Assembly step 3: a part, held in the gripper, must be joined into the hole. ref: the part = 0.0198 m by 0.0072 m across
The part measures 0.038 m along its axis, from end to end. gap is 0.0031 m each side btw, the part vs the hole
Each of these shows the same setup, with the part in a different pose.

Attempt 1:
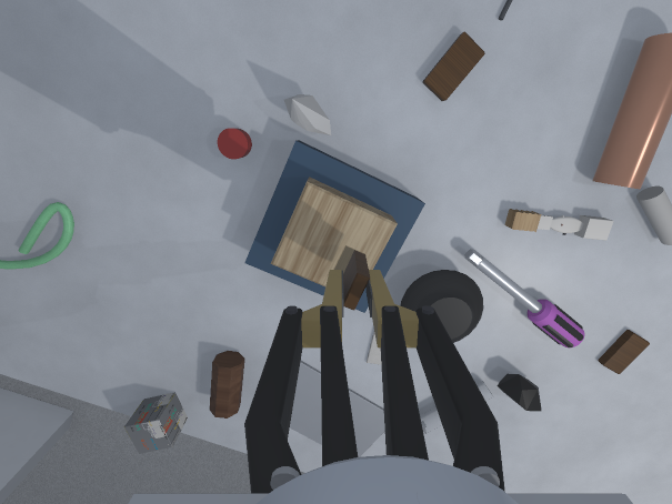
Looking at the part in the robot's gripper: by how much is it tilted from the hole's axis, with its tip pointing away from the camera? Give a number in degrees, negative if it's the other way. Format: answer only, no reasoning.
0.8
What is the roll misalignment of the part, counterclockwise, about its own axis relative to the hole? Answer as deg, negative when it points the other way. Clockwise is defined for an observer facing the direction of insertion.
2.3
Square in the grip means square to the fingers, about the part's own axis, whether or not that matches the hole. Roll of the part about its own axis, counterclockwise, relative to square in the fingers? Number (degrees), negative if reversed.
-23.1
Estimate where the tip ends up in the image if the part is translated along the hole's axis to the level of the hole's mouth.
(352, 258)
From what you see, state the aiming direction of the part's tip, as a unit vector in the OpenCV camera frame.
[0.00, -0.30, 0.95]

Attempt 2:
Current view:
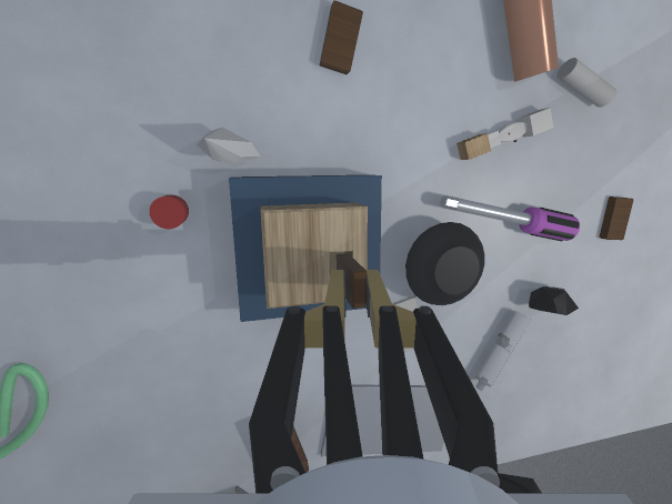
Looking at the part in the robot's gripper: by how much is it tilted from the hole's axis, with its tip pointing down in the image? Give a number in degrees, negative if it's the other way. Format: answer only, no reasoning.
0.1
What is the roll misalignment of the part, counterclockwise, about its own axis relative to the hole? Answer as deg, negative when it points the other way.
0.0
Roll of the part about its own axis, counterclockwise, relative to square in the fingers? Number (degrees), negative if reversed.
0.6
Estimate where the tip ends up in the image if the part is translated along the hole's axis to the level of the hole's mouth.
(341, 269)
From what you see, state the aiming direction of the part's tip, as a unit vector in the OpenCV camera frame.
[-0.24, -0.22, 0.95]

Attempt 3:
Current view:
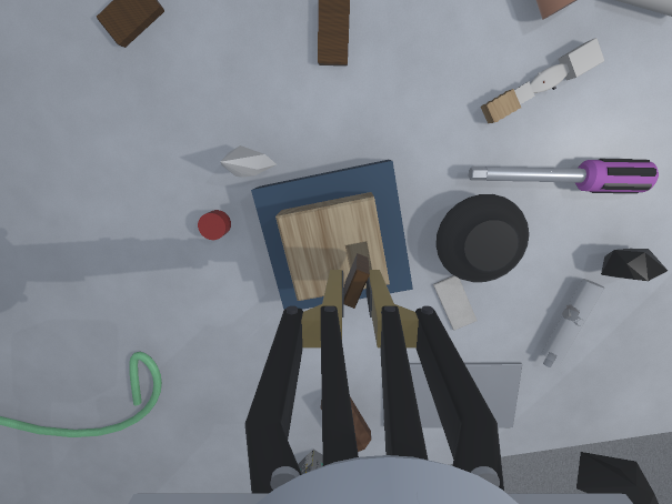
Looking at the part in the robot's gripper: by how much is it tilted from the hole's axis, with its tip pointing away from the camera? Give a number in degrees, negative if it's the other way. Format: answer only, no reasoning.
4.8
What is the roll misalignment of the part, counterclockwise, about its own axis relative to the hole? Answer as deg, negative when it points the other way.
-33.1
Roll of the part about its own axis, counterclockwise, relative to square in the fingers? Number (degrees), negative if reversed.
-21.7
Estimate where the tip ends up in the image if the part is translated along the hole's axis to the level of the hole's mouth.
(355, 263)
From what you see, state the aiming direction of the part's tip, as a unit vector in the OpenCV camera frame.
[0.06, -0.20, 0.98]

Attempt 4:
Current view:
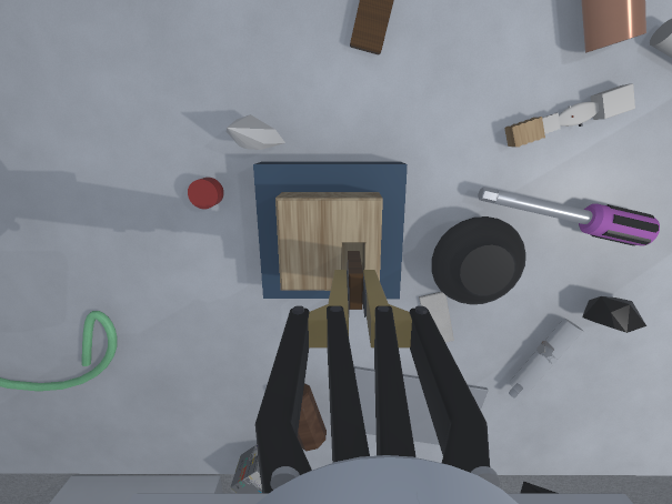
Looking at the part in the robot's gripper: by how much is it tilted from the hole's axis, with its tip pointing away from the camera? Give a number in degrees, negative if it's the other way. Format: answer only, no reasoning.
0.2
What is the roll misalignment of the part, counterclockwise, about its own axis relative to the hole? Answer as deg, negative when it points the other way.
0.0
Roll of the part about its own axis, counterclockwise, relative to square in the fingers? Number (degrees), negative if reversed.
0.0
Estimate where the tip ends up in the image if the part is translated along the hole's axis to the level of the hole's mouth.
(353, 265)
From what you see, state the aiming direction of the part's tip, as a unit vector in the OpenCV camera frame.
[0.00, -0.30, 0.95]

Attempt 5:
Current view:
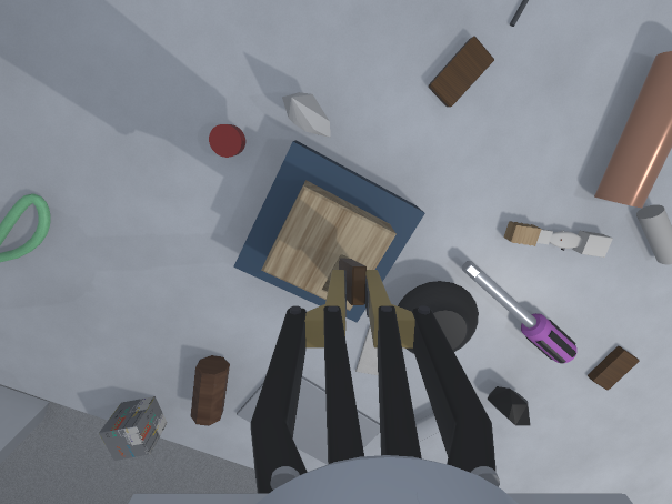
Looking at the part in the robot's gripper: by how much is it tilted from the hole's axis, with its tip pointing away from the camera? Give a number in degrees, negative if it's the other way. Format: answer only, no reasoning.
13.6
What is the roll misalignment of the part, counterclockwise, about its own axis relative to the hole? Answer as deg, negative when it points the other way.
24.7
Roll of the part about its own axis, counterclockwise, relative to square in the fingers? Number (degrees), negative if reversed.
-1.8
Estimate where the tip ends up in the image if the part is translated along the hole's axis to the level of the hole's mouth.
(343, 272)
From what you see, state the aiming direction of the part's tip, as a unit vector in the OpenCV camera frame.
[-0.19, -0.07, 0.98]
